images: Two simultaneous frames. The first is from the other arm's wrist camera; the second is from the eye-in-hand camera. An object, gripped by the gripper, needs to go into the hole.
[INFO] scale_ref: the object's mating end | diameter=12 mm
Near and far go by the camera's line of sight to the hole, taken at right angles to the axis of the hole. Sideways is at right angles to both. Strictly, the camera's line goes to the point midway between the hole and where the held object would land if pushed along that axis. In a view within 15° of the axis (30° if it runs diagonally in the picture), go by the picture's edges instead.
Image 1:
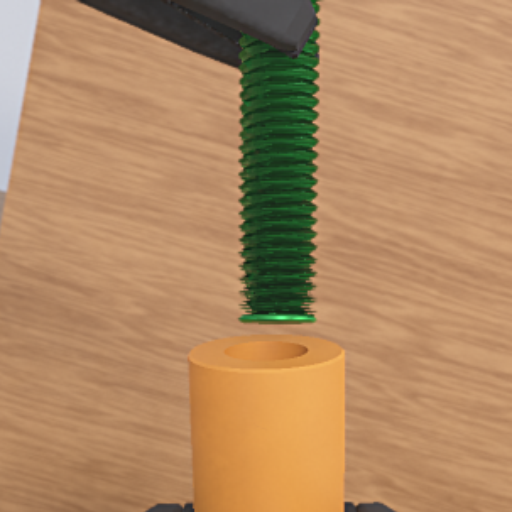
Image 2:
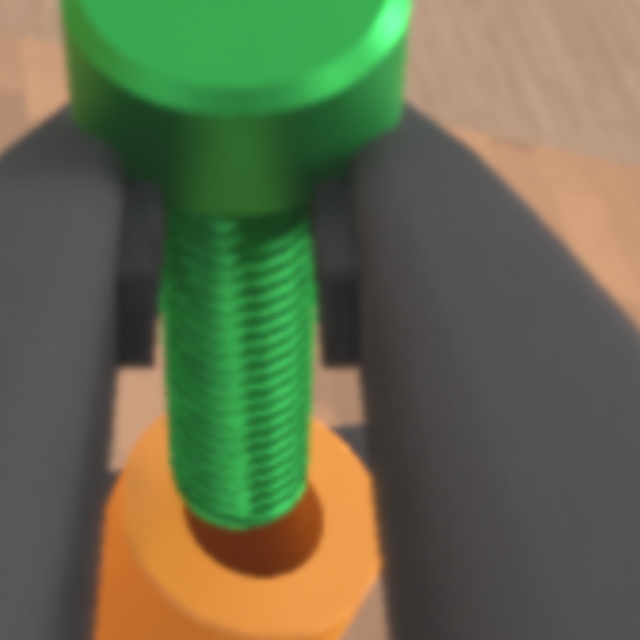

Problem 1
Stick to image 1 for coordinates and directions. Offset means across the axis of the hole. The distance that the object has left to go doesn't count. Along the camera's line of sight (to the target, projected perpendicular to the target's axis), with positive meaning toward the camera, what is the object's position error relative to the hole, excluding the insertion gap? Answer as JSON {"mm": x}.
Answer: {"mm": -2.0}
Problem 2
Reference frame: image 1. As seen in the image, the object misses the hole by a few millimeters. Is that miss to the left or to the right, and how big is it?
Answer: To the right, 1.7 mm
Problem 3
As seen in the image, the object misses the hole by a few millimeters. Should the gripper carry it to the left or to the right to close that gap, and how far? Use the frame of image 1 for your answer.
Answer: To the left, 1.7 mm
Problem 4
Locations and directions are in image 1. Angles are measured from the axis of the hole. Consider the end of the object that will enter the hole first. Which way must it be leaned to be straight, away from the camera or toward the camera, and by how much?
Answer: Away from the camera, 14°
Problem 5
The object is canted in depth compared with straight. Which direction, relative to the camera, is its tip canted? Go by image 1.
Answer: Toward the camera
